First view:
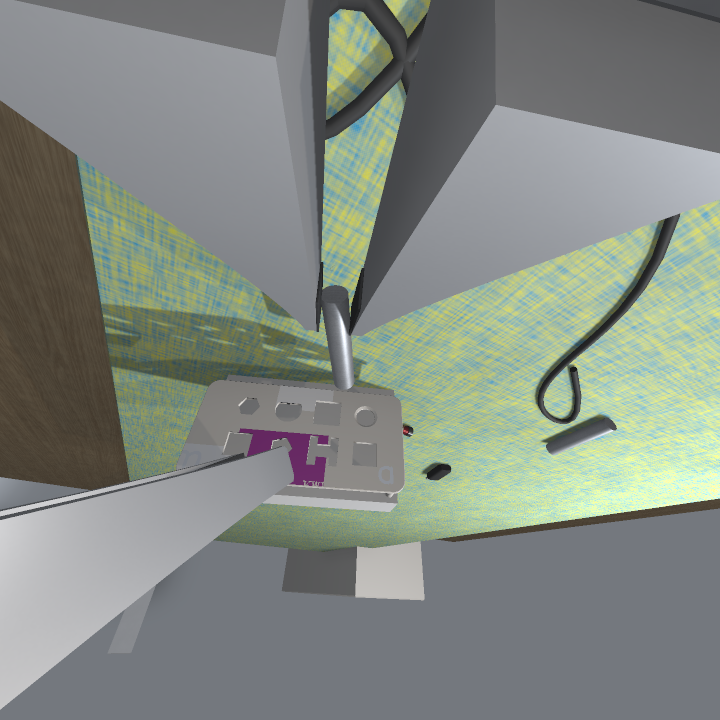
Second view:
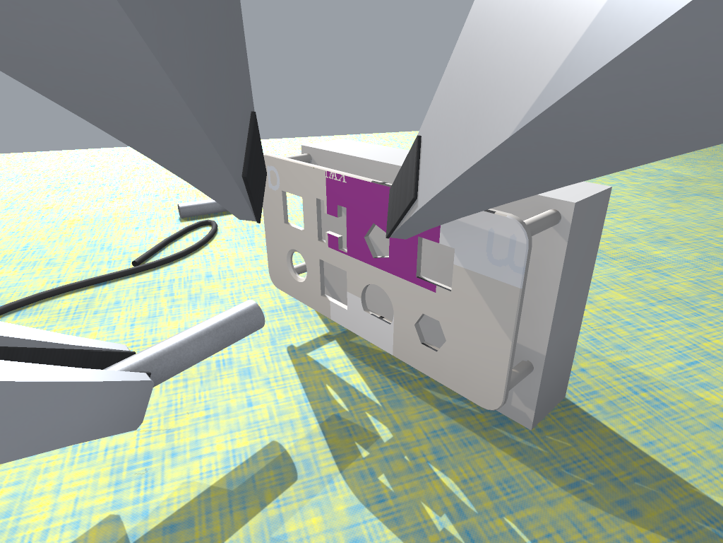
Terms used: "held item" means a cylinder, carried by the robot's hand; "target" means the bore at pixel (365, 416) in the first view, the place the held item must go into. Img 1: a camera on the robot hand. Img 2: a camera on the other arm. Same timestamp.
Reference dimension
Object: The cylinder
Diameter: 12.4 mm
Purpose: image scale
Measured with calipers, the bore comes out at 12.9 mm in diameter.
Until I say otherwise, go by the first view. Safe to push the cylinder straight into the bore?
Not yet. Swing the cylinder's tail end 8 deg right, pivoting on its tip. Shift the cylinder 18.0 mm right and 2.9 mm towards the camera. Then push it straight in.
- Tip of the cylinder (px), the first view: [344, 381]
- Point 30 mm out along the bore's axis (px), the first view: [372, 393]
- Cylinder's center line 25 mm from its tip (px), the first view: [341, 354]
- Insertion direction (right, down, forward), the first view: [-0.11, 0.60, 0.79]
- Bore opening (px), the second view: [296, 265]
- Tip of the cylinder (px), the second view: [254, 314]
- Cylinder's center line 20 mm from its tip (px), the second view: [211, 336]
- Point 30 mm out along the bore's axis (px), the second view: [237, 285]
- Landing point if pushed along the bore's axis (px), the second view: [320, 288]
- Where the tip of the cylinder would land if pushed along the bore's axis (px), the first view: [340, 407]
